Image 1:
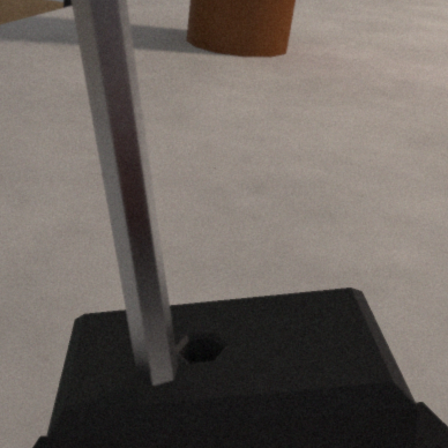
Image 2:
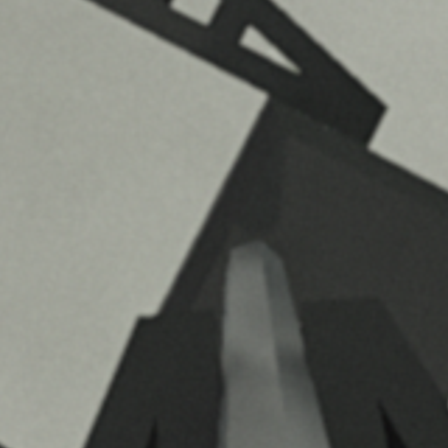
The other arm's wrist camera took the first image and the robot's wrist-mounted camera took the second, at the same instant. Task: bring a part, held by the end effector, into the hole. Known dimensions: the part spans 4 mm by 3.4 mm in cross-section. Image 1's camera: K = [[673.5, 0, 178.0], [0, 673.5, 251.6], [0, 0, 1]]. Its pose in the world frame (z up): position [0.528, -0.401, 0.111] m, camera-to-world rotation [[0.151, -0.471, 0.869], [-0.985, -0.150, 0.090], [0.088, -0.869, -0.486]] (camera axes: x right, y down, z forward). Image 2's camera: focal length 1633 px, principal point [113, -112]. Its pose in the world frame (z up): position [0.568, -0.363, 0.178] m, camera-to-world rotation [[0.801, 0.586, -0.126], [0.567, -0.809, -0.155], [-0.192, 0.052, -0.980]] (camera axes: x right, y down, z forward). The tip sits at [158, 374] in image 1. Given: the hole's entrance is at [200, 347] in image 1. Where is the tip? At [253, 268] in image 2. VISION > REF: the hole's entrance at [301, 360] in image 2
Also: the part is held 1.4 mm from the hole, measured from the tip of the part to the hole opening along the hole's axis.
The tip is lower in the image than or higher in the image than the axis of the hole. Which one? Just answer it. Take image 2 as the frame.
Higher

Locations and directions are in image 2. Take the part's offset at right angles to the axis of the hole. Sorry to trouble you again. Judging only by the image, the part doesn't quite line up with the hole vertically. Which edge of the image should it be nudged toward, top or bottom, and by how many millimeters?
Bottom, 6.2 mm

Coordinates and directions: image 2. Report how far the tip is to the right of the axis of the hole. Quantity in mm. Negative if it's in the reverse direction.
-3.2

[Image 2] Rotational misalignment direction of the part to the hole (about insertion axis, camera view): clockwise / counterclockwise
counterclockwise

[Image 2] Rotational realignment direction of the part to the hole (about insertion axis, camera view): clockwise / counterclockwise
clockwise
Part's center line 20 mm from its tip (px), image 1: [127, 176]
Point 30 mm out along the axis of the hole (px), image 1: [164, 48]
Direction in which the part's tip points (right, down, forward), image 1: [0.11, 0.88, 0.46]
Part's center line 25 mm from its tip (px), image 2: [259, 325]
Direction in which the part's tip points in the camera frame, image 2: [0.07, 0.11, 0.99]
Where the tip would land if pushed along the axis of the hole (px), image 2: [253, 266]
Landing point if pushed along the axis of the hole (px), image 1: [160, 386]

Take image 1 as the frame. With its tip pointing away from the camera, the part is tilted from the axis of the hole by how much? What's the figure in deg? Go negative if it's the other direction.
0

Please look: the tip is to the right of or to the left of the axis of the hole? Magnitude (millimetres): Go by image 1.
4.5 mm left
